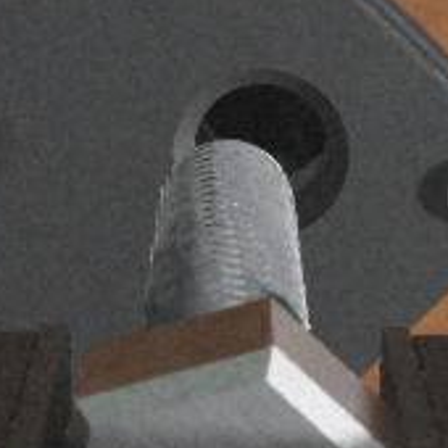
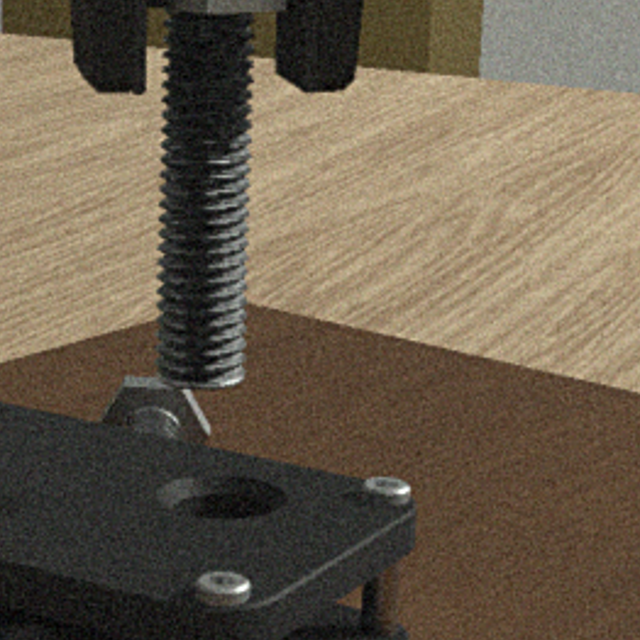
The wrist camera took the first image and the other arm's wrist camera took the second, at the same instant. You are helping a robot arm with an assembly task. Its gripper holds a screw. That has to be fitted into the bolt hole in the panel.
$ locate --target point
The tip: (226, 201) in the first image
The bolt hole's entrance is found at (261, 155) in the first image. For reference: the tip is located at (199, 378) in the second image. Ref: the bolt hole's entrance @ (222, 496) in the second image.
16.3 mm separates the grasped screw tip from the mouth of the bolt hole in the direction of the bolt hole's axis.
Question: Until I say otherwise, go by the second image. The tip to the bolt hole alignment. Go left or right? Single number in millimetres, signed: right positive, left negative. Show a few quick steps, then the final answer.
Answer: Tip at (199, 378), bolt hole at (222, 496)
Gap along the axis ≈ 16.3 mm
Pushed straight in, it lands at (196, 496)
Its miss has a component of 25.8 px left
Scale that way ≈ 7.57 px/mm
Offset = 25.8 / 7.57 = 3.4 mm
=> +3.4
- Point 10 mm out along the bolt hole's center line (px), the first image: (263, 185)
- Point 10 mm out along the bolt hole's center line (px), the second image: (224, 424)
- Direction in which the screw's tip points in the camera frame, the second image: [-0.03, 0.97, 0.26]
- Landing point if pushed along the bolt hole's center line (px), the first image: (226, 149)
